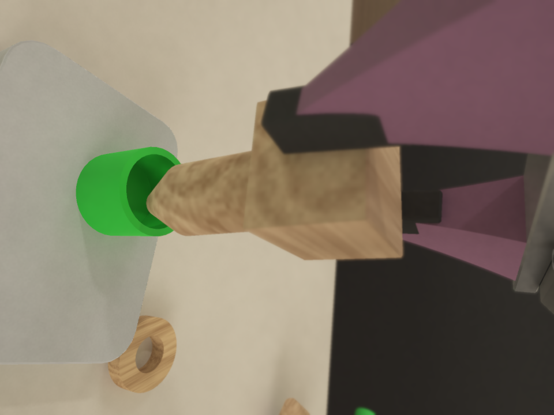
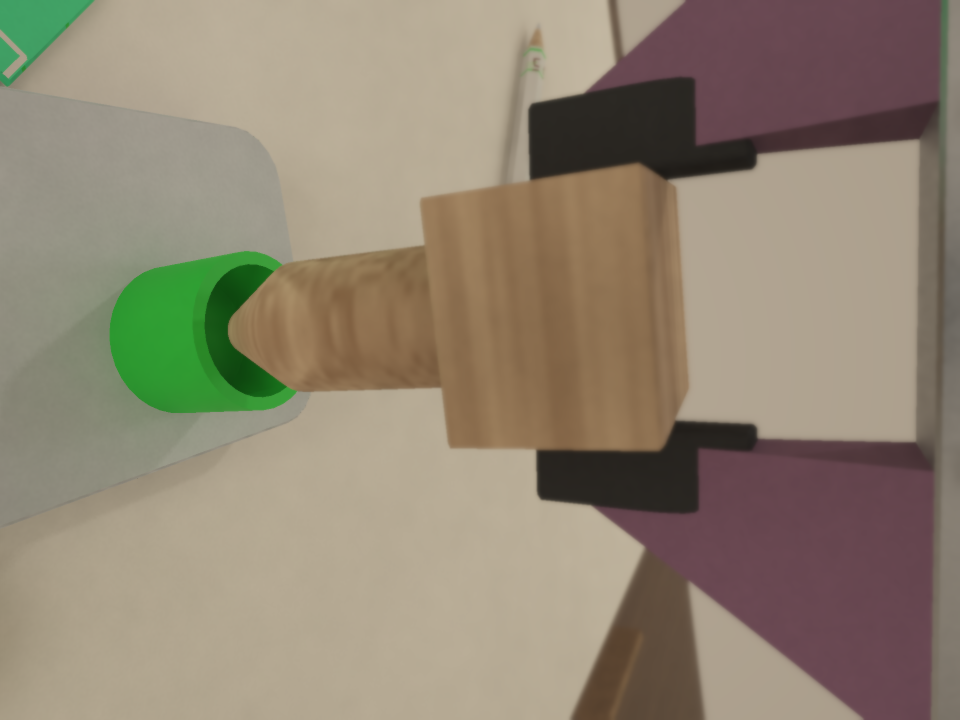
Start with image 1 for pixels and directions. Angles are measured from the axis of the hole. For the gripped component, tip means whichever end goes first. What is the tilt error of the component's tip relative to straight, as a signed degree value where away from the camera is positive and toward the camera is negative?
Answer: -3.3°
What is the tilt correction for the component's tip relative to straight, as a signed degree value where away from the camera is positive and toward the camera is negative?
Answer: +3.3°
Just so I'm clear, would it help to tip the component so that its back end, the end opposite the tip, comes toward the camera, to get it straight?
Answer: Yes
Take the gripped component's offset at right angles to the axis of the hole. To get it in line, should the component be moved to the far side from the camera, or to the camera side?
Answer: To the far side from the camera, 2 mm.
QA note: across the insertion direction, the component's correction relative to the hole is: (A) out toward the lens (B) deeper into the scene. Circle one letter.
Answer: B
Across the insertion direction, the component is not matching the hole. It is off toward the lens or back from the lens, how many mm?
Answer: Toward the lens, 2 mm.
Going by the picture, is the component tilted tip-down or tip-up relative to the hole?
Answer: tip-down
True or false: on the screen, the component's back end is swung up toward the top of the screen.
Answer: True
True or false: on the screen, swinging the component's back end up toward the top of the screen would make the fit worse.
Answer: True
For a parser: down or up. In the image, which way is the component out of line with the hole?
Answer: down
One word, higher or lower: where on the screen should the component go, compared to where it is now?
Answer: higher
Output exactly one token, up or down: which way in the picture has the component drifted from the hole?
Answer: down
